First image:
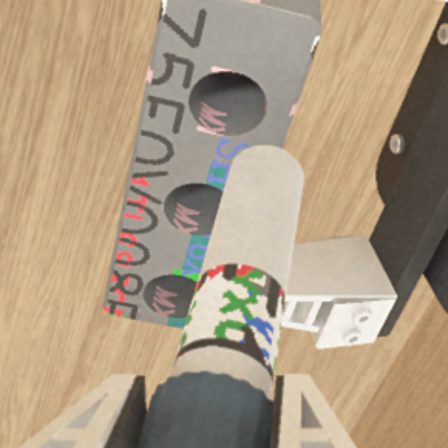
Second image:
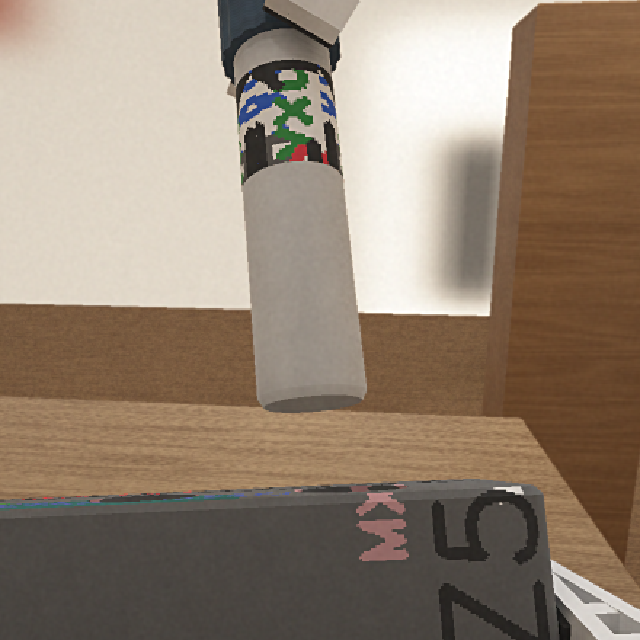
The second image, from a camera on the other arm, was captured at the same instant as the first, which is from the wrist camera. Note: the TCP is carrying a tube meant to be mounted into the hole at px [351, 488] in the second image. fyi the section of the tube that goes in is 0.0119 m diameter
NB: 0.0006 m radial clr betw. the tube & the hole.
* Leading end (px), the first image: (267, 171)
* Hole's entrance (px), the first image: (227, 104)
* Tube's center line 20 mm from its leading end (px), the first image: (247, 262)
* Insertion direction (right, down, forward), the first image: [0.01, -0.57, 0.82]
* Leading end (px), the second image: (312, 404)
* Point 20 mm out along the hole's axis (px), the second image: (340, 322)
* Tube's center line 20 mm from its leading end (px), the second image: (297, 233)
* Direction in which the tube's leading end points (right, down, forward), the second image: [0.07, 0.96, -0.26]
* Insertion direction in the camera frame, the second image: [0.05, 0.99, -0.17]
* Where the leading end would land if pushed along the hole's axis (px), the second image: (317, 494)
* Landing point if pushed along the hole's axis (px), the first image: (269, 136)
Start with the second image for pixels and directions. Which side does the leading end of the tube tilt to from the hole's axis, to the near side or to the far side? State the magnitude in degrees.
5° to the near side
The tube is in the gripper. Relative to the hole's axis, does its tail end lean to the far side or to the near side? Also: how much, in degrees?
5° to the far side
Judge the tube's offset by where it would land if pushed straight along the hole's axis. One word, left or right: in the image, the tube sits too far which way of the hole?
left
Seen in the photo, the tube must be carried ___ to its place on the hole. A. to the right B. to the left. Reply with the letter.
A
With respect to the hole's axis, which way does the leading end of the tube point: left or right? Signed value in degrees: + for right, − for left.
2
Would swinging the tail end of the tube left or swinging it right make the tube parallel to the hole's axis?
Right
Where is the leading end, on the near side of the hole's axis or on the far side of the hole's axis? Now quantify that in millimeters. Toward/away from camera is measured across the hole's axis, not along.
8.7 mm to the near side
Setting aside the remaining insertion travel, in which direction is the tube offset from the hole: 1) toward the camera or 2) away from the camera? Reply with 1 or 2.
1
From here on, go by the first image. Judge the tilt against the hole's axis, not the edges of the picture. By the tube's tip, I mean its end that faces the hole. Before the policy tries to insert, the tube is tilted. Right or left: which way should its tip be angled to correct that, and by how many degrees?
Left, 6 degrees
